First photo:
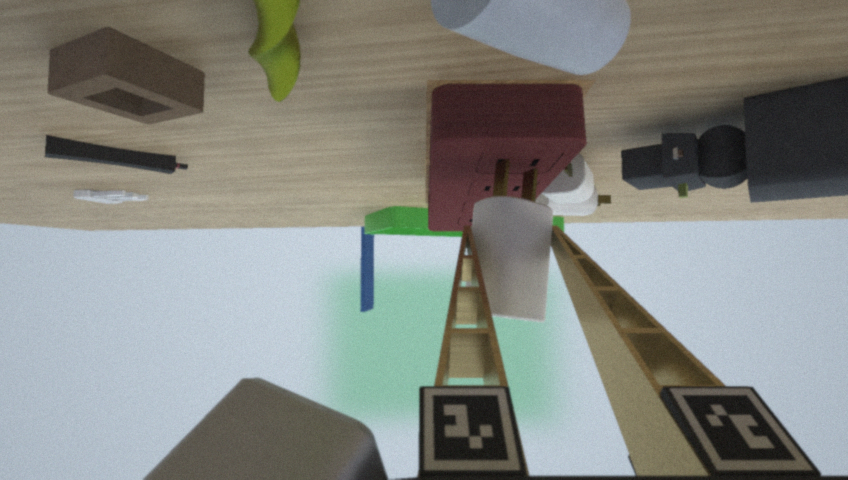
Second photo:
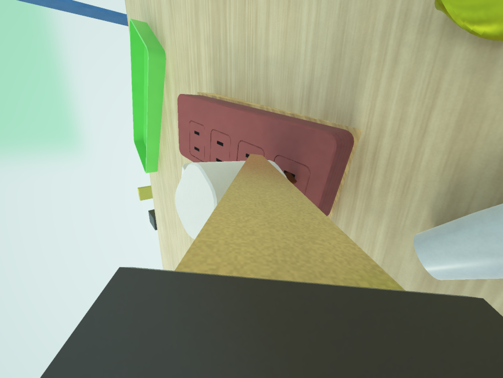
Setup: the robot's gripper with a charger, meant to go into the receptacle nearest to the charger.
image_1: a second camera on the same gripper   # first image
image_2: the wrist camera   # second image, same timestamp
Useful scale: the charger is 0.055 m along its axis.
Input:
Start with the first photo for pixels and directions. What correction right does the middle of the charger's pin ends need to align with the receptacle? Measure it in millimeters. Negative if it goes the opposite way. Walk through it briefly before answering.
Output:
Tip at (517,165), receptacle at (517,162)
Gap along the axis ≈ 1.0 mm
Pushed straight in, it lands at (516,162)
Its miss has a component of 0.3 px left
Scale that way ≈ 2.82 px/mm
Offset = 0.3 / 2.82 = 0.1 mm
Final answer: 0.1
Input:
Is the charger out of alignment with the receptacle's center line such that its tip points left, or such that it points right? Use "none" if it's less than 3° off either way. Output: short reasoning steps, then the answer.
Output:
Tip at (517,165)
50 mm back along its center line: (504,303)
If it were straight, that would be at (523,304)
The difference has a component of 18.8 px left
At about 2.98 px/mm, that's 18.8 / 2.98 = 6.3 mm
Its rear end leans asin(6.3 / 50) = 7° that way, so its tip points right
Final answer: right
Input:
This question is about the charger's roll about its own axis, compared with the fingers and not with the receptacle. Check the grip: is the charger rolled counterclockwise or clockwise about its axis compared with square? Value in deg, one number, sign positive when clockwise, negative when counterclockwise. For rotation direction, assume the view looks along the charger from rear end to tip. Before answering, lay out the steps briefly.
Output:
Across its tip, its midline runs from (501,160) to (532,170)
Square in the fingers, that would run from (497,163) to (536,167)
So it's rolled about 26° clockwise
Final answer: 26
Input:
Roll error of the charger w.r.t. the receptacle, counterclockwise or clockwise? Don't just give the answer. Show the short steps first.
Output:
Across its tip, its midline runs from (501,160) to (532,170)
Matched to the receptacle, that would run from (497,163) to (536,167)
So it's rolled about 26° clockwise
Final answer: clockwise
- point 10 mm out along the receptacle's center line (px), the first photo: (518,189)
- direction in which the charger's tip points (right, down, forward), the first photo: [0.12, -0.98, 0.17]
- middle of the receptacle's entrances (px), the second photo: (286,185)
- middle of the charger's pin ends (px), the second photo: (285,185)
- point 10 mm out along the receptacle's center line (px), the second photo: (274,189)
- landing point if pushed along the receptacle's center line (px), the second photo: (286,185)
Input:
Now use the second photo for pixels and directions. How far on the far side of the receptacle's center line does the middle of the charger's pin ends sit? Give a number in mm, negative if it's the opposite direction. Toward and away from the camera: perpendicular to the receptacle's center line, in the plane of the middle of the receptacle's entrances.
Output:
-0.1
